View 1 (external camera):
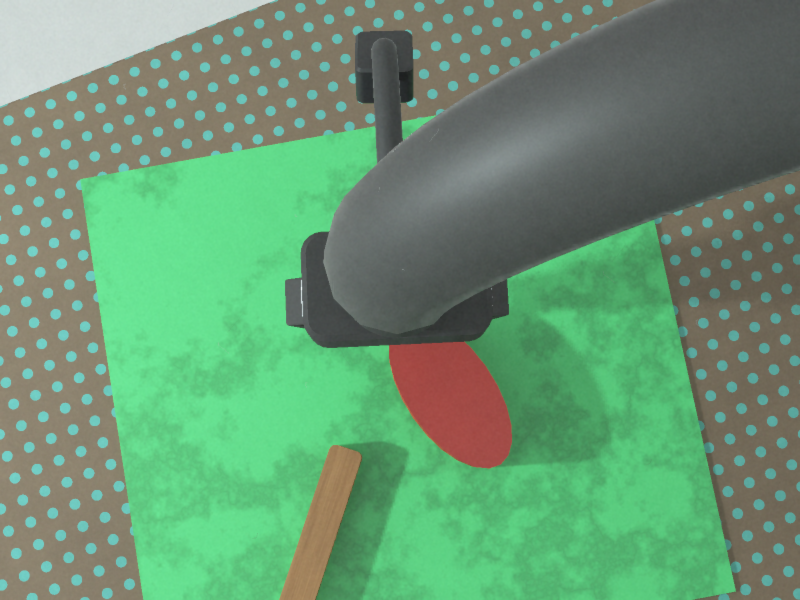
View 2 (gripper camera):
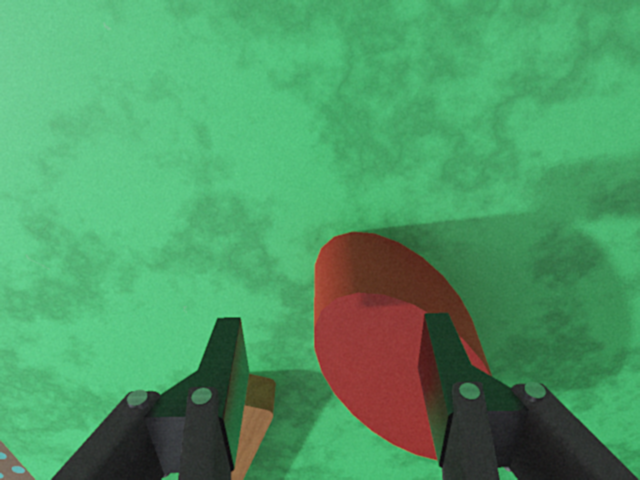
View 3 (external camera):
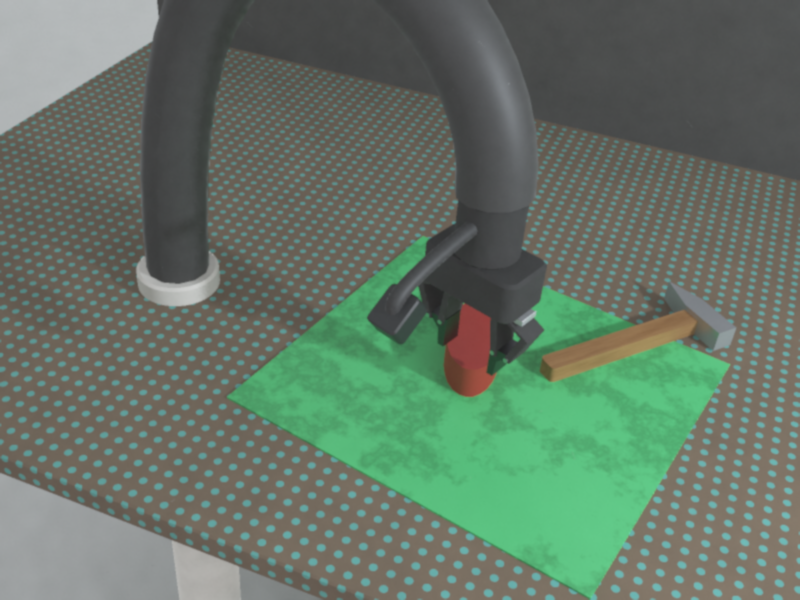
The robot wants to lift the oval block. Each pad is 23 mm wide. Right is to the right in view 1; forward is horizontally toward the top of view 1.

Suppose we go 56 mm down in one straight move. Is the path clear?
No.
